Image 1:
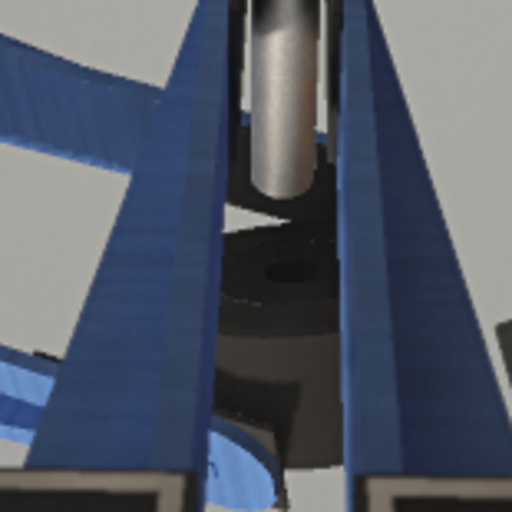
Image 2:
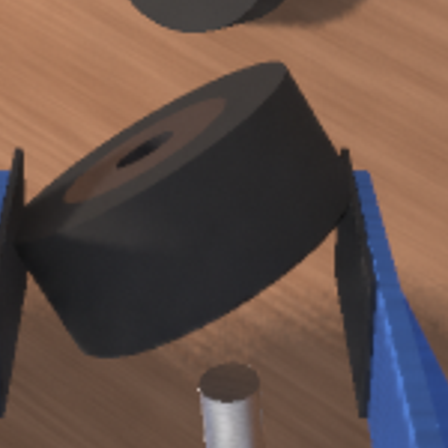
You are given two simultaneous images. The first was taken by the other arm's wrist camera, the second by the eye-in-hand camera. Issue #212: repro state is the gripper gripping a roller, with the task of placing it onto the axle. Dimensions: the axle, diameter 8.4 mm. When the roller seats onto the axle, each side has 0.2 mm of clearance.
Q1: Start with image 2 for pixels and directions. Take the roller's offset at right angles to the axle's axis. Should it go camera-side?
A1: Yes.
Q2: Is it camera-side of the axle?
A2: No.
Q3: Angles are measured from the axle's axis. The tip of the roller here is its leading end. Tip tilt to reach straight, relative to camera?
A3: 18° away from the camera.
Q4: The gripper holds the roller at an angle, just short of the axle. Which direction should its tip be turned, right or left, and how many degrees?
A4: Left, 25 degrees
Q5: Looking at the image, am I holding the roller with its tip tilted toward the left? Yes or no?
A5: No
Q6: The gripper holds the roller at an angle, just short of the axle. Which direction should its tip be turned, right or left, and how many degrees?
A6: Left, 25 degrees
